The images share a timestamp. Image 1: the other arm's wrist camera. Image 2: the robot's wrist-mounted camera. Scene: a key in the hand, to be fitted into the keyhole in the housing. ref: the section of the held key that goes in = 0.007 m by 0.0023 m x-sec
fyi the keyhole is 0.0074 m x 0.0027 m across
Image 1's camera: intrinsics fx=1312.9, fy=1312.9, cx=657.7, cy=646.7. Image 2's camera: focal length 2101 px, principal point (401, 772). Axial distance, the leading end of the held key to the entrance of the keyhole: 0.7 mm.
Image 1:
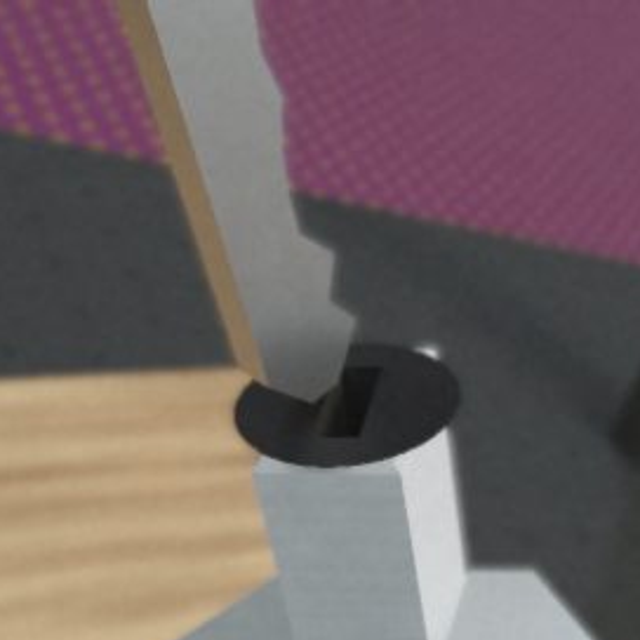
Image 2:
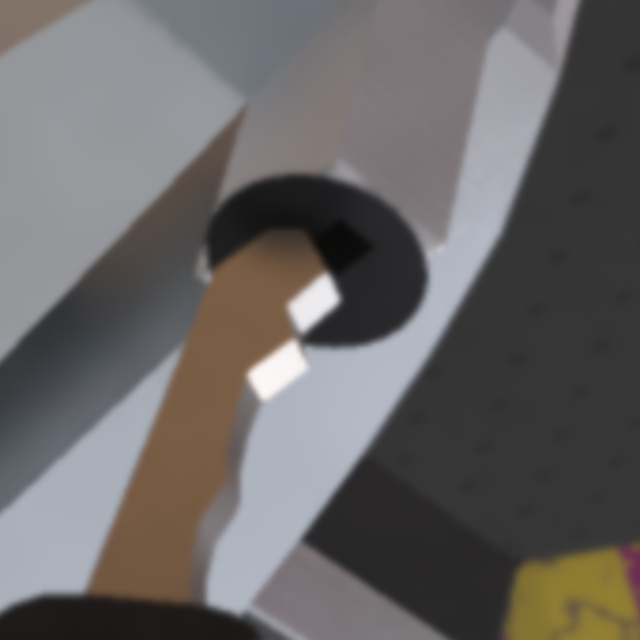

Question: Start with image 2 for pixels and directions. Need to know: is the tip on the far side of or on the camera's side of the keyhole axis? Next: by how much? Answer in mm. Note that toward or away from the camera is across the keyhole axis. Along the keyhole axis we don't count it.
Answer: 1.6 mm to the camera's side
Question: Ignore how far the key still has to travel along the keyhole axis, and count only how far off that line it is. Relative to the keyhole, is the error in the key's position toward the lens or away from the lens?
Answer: Toward the lens
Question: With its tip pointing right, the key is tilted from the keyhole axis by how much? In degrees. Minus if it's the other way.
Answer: +5
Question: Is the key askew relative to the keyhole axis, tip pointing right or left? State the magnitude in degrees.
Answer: 5 degrees right
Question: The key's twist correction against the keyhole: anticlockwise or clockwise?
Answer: The twist correction is anticlockwise.
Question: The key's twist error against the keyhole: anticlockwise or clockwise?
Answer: The twist error is clockwise.
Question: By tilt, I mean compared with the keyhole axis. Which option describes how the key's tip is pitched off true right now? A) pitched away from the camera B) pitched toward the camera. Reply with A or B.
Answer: B
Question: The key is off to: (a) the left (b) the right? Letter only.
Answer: a
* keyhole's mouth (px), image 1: (348, 401)
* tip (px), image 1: (311, 384)
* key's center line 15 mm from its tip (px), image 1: (245, 151)
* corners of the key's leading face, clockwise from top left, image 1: (284, 387), (309, 367), (338, 382), (312, 403)
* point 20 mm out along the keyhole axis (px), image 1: (280, 37)
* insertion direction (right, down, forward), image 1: [0.00, 0.73, 0.69]
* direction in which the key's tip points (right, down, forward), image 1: [0.00, 0.59, 0.81]
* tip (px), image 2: (293, 244)
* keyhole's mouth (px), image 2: (316, 264)
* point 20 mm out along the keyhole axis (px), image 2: (247, 527)
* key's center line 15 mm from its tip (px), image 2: (210, 458)
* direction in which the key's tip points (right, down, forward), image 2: [0.27, -0.86, 0.42]
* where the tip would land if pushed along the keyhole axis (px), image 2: (295, 236)
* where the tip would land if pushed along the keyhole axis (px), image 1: (313, 394)
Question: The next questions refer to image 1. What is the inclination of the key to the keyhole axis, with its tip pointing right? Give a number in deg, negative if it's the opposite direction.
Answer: +3
